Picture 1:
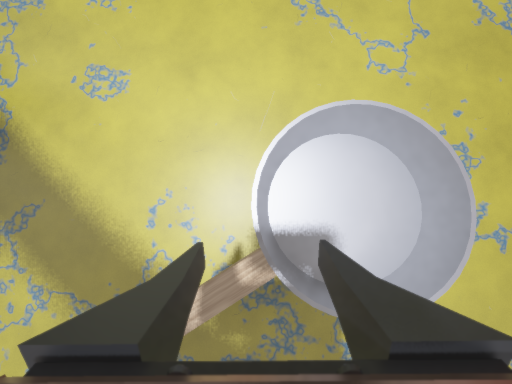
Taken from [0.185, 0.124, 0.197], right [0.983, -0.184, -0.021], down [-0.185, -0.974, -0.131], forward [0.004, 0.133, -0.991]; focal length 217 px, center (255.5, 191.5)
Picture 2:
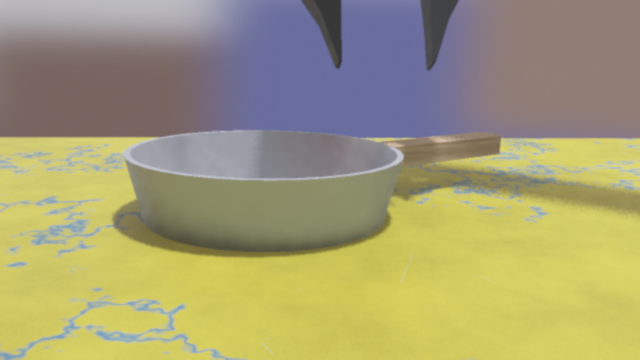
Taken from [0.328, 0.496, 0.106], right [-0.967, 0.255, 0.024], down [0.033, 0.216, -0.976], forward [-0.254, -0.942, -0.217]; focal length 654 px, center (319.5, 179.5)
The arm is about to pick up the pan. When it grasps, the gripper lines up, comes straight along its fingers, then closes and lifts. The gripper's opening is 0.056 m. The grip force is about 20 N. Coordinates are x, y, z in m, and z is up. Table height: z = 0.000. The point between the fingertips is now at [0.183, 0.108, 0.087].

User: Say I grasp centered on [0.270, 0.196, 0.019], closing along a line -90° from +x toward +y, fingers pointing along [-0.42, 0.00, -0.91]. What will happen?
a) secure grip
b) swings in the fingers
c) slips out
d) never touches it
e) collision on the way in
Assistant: b
